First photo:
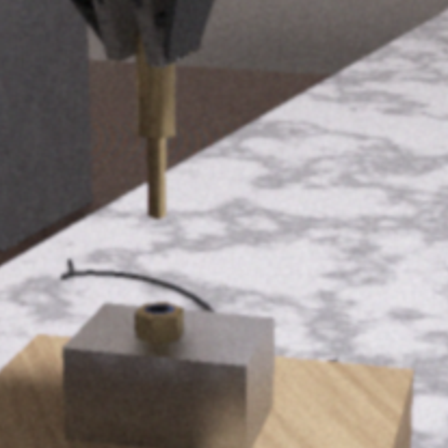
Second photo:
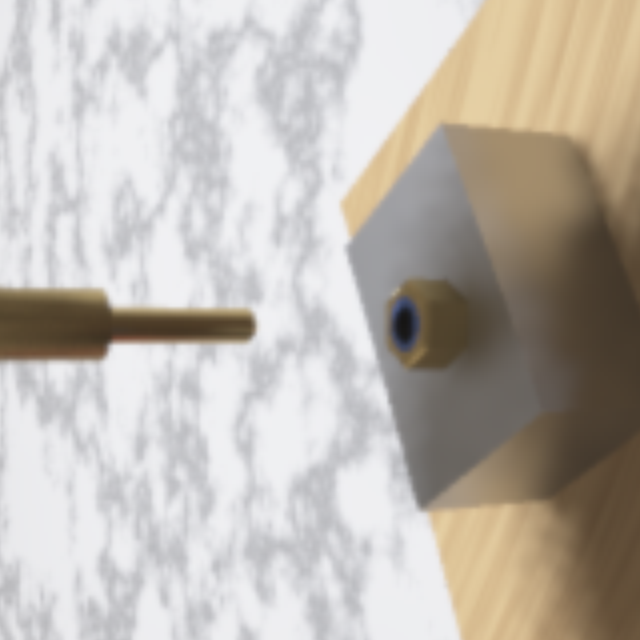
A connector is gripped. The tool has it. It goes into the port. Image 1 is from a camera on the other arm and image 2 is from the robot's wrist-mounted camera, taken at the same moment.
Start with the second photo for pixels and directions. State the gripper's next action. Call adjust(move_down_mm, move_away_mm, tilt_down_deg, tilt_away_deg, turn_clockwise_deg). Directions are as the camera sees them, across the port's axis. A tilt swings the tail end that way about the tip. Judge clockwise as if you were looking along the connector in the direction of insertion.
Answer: adjust(-0.1, 0.1, 0, 0, 0)
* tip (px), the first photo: [157, 217]
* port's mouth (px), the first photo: [159, 309]
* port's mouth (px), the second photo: [404, 324]
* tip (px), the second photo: [252, 325]
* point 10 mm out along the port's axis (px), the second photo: [332, 324]
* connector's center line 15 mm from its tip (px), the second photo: [127, 325]
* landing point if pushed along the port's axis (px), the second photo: [405, 325]
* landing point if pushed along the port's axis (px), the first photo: [158, 309]
